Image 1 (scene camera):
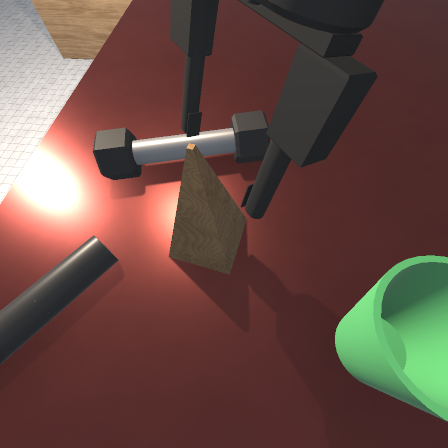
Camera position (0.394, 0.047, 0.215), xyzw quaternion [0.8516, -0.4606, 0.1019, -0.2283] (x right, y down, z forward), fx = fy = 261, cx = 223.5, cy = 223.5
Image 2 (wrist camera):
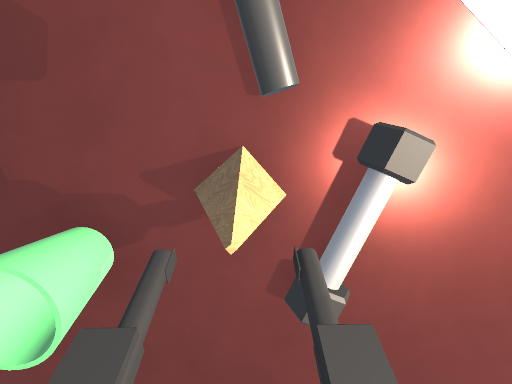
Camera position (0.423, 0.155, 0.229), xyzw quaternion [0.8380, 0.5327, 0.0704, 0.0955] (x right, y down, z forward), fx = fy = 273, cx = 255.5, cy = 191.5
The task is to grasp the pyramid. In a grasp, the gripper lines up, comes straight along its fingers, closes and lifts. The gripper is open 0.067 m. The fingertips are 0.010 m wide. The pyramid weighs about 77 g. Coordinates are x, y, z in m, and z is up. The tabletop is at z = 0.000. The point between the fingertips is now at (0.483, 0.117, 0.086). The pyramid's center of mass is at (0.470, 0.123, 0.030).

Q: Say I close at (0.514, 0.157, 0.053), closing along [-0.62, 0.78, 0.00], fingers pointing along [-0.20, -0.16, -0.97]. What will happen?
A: The fingers miss it, and close on air.
